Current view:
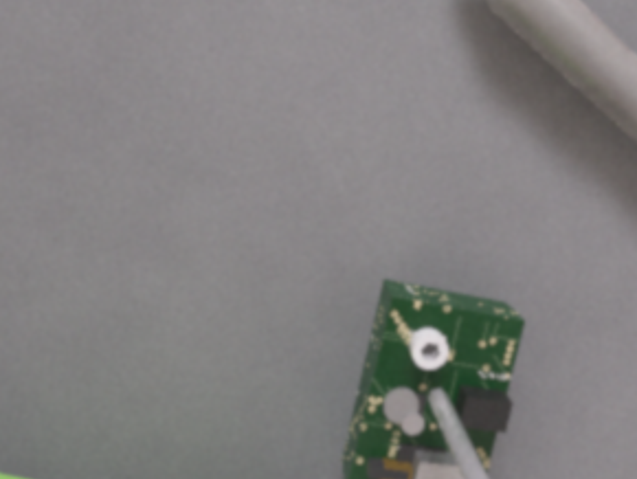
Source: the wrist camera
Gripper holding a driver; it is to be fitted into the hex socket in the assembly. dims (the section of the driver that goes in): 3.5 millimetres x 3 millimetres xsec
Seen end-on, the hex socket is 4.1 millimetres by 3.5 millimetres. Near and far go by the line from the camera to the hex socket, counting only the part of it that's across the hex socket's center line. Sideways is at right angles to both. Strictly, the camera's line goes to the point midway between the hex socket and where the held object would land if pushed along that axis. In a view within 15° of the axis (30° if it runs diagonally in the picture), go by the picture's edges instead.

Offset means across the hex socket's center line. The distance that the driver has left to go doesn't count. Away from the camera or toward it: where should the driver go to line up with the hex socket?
Toward it
